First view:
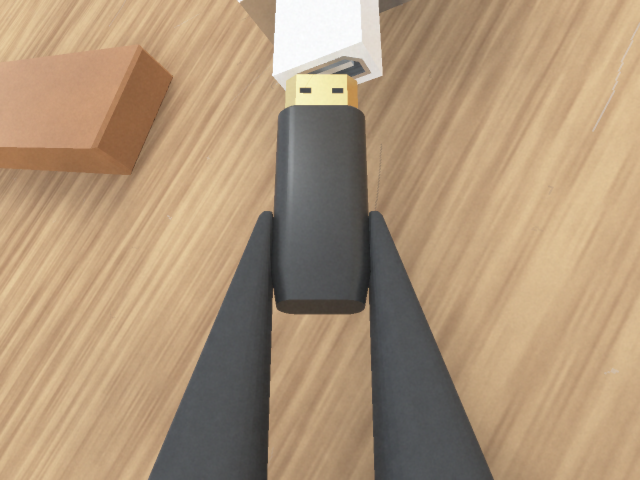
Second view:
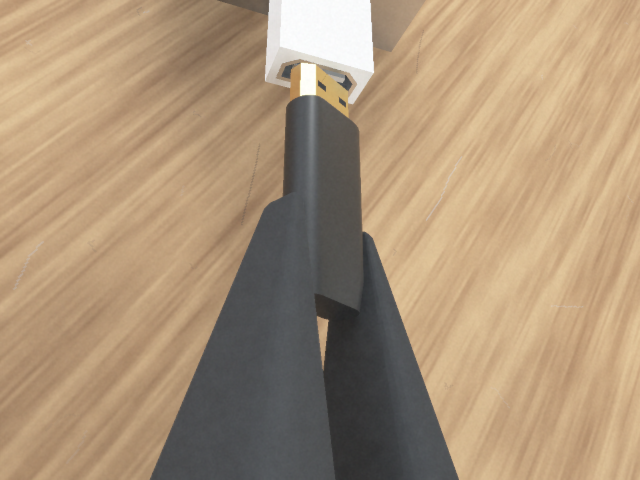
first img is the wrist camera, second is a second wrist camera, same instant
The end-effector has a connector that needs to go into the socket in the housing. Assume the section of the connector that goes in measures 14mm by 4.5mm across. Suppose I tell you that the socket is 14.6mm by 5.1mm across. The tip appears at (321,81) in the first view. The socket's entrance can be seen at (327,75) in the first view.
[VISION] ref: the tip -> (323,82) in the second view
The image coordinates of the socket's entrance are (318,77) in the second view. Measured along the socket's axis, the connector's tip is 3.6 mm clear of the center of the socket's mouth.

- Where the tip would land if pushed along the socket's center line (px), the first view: (321,67)
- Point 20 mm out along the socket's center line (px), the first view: (328,157)
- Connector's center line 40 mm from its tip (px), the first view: (320,266)
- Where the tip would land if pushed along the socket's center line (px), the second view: (323,68)
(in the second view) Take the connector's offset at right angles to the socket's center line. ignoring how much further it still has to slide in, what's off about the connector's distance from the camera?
it's too close
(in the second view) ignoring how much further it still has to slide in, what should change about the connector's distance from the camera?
make it farther
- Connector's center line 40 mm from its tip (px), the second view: (323,266)
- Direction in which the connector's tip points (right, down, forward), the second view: [0.00, -0.90, 0.44]
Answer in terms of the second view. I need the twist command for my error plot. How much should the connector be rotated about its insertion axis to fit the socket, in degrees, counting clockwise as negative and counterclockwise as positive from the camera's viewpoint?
28°
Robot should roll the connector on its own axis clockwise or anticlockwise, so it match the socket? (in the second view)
anticlockwise
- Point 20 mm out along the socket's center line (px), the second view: (318,158)
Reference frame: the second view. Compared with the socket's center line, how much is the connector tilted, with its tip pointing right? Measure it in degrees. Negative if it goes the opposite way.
0
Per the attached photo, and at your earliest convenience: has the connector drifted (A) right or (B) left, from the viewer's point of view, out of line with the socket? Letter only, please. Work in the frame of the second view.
A
